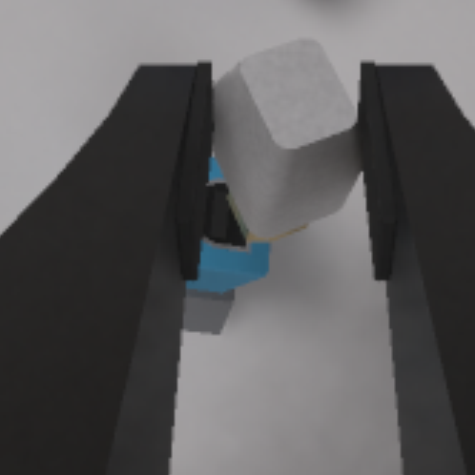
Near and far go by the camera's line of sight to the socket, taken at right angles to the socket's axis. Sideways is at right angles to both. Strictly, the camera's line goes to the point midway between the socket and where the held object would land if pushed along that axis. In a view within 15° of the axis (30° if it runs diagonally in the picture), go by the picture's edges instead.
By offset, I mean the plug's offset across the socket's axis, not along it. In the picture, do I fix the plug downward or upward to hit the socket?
Fix it upward in the picture.
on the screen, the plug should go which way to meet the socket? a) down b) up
b
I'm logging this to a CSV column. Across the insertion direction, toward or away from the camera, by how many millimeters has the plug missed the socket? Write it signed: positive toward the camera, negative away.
1.5
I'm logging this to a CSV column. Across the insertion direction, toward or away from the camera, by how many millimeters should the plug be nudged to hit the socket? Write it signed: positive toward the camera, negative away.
-1.5
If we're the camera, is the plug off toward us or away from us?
toward us
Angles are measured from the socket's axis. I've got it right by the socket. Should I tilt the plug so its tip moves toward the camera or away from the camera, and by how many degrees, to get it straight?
Tip toward the camera, 10°
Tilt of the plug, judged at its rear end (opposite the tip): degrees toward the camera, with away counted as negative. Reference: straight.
10°
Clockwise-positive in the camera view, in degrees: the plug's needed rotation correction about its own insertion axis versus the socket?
26°
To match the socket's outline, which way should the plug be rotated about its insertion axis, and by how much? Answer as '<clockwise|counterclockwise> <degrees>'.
clockwise 26
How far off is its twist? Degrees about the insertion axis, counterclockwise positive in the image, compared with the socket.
+26
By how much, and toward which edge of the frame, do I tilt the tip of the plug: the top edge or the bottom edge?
16° toward the top edge
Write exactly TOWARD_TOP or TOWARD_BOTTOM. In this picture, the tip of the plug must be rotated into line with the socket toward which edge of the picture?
TOWARD_TOP
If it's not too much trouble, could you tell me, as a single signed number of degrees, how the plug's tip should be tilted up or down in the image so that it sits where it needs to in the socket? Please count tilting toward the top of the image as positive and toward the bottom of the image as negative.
+16°
